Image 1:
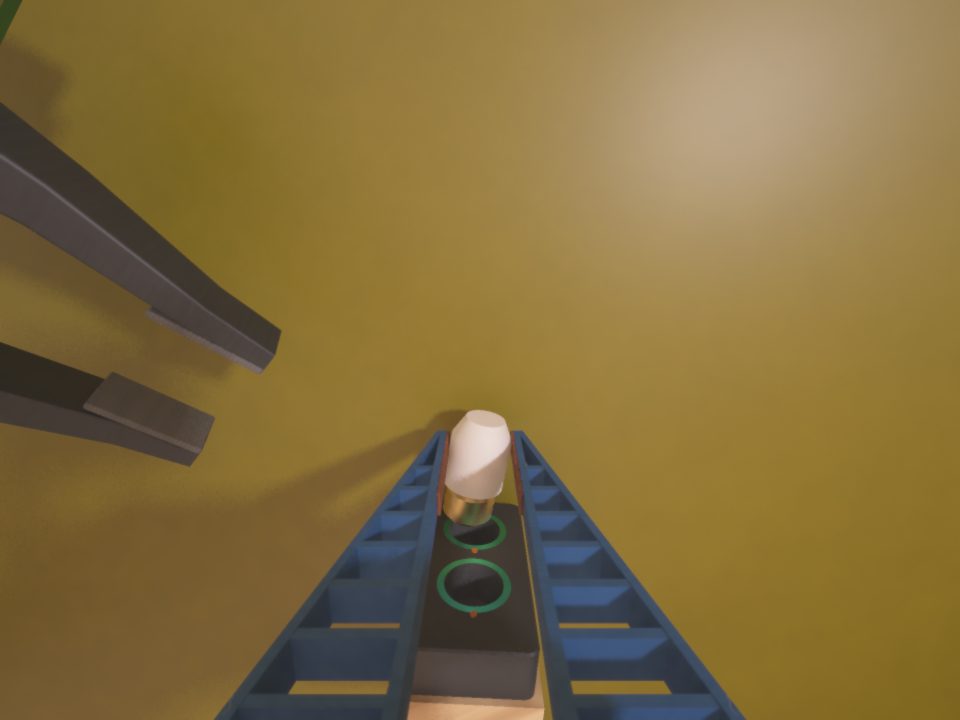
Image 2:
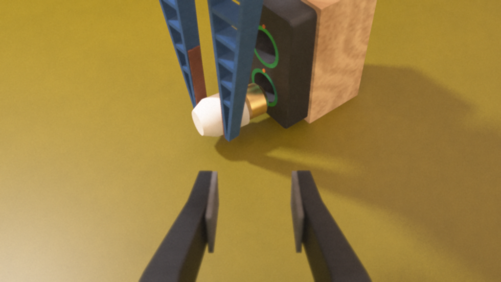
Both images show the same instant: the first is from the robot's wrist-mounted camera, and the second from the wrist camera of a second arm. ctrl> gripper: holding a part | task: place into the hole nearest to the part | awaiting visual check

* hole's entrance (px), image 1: (474, 529)
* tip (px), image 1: (465, 516)
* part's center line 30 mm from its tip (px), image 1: (481, 441)
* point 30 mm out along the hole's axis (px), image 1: (480, 453)
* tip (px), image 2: (262, 96)
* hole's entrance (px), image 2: (264, 87)
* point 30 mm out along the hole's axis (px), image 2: (218, 112)
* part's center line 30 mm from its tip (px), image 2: (212, 117)
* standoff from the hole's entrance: 0.004 m
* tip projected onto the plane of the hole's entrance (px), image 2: (268, 93)
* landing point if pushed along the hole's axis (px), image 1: (465, 525)
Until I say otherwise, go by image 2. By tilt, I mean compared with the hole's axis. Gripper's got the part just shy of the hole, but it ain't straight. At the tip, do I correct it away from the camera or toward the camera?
Away
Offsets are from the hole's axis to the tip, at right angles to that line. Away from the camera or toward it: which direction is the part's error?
Toward the camera.
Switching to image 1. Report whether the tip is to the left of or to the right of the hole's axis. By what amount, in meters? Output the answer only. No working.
left, 0.004 m
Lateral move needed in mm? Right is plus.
4 mm
